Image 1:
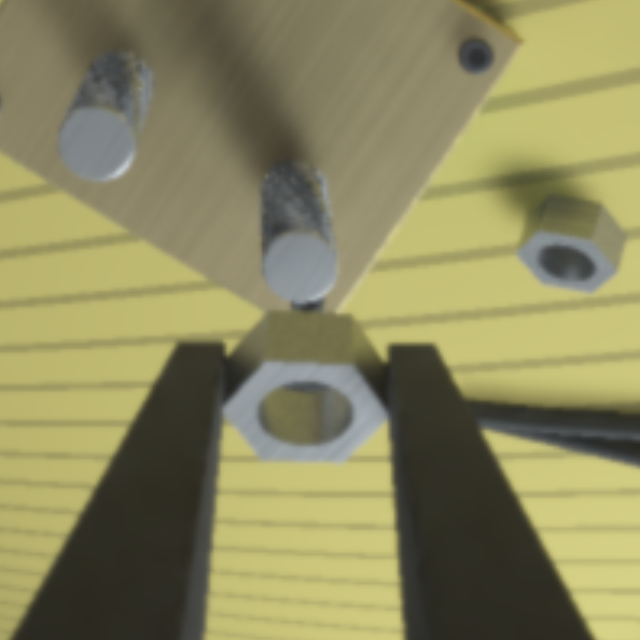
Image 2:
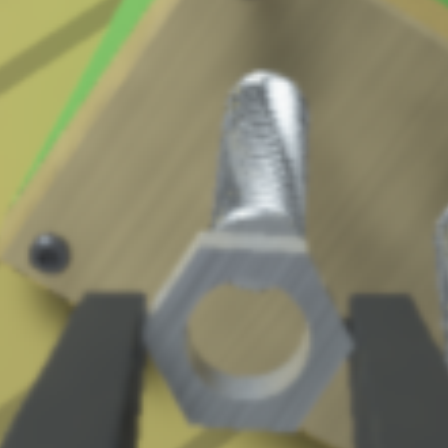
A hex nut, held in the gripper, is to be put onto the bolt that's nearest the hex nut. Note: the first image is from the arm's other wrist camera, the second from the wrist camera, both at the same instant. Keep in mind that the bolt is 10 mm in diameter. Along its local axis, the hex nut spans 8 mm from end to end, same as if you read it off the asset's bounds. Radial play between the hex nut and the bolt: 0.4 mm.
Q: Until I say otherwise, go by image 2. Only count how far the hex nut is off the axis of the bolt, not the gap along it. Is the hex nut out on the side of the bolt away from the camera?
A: No
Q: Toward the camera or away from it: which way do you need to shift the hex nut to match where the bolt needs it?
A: Away
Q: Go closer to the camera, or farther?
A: Farther.
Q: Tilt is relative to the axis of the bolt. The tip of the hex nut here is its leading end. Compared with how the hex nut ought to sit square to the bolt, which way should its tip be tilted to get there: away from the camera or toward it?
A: Toward it
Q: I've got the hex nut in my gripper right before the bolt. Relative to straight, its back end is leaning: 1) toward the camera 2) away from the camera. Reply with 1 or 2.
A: 1
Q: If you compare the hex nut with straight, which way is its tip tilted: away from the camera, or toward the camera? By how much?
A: Away from the camera, 21 degrees
